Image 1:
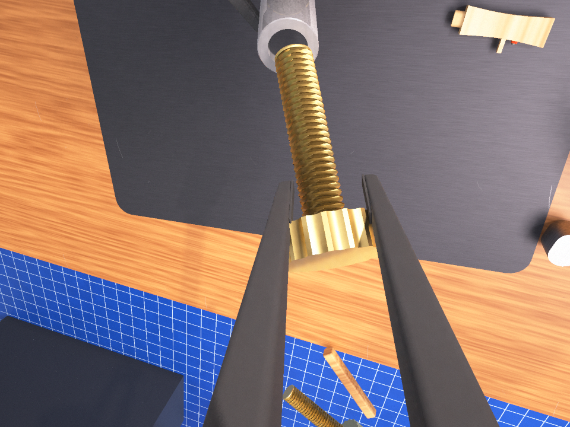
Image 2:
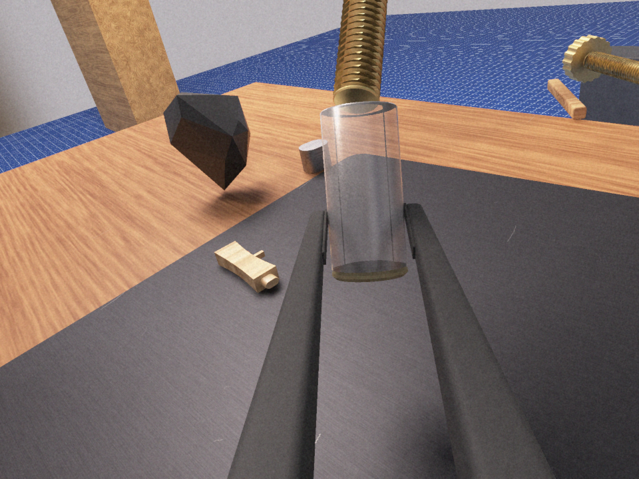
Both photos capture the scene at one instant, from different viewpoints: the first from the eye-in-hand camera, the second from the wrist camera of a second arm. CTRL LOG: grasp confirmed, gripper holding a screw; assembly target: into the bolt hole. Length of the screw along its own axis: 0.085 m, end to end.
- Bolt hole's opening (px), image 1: [287, 48]
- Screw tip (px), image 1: [293, 56]
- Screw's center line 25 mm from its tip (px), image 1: [303, 110]
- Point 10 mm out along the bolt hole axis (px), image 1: [287, 62]
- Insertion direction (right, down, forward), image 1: [0.00, -0.78, 0.62]
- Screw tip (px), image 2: [355, 101]
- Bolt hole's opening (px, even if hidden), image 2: [358, 109]
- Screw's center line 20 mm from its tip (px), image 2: [360, 50]
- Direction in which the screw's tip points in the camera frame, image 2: [-0.10, 0.95, -0.29]
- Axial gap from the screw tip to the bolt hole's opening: 3 mm
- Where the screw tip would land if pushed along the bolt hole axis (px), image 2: [356, 111]
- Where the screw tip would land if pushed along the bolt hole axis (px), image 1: [293, 51]
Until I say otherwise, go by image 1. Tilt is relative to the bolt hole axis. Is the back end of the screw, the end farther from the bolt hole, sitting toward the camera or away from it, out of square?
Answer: Away from it
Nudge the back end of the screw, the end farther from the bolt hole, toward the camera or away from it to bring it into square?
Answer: Toward the camera
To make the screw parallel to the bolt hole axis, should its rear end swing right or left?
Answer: Left
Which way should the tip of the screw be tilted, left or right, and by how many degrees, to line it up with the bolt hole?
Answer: Right, 8.7 degrees
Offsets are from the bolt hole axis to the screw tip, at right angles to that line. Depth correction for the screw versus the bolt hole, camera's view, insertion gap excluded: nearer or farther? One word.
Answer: nearer
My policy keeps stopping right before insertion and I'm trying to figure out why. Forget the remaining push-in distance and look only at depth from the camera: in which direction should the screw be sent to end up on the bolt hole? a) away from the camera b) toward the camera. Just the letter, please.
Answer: b
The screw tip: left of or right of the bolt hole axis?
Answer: Right
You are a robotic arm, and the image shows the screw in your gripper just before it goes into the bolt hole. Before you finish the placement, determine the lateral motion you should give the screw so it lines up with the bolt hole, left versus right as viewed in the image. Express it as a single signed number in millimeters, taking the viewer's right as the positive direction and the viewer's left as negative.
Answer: -2 mm
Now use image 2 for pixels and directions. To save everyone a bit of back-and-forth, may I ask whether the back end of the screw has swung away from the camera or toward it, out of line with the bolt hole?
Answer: Away
